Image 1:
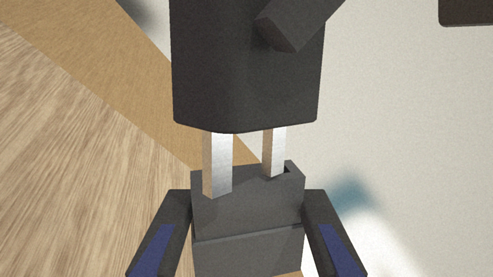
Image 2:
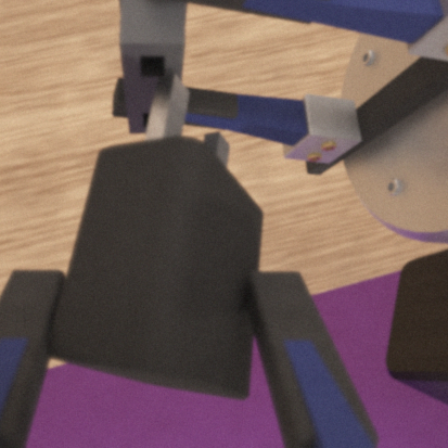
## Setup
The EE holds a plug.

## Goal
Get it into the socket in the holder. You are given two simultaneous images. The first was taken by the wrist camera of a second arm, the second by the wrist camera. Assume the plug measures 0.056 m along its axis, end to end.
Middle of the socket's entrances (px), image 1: (246, 173)
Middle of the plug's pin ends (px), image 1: (247, 183)
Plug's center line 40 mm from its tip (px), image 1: (252, 35)
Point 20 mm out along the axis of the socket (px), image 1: (246, 116)
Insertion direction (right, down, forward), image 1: [0.00, 0.92, 0.39]
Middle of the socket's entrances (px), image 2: (152, 96)
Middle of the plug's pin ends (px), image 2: (197, 112)
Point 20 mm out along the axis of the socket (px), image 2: (152, 179)
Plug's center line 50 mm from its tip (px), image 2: (159, 344)
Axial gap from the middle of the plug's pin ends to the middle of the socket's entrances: 3 mm
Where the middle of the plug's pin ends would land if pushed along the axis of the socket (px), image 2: (197, 101)
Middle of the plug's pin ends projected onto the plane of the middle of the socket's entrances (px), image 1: (247, 192)
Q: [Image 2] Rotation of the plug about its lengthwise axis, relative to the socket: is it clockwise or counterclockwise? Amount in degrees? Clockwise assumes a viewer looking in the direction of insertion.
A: Counterclockwise, 31 degrees
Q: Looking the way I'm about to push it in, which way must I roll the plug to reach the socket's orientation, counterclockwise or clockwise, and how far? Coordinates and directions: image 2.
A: Clockwise, 31°.
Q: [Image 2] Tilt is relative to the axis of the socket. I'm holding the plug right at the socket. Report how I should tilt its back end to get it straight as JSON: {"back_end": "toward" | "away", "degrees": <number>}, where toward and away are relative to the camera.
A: {"back_end": "away", "degrees": 4}
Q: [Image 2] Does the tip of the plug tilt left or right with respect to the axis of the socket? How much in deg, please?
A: Right, 10 degrees
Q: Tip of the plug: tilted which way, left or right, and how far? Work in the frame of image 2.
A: 10° to the right
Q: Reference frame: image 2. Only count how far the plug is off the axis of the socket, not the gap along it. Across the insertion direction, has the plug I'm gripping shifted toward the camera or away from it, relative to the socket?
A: It has shifted away from the camera.
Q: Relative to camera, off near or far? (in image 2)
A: Far
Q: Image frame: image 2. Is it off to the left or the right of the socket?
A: right
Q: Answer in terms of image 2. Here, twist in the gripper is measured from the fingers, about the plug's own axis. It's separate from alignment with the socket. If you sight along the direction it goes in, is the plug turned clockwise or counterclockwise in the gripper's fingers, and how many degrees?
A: Counterclockwise, 31 degrees
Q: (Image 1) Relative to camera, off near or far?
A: Near
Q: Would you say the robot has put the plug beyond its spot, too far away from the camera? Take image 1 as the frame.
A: No
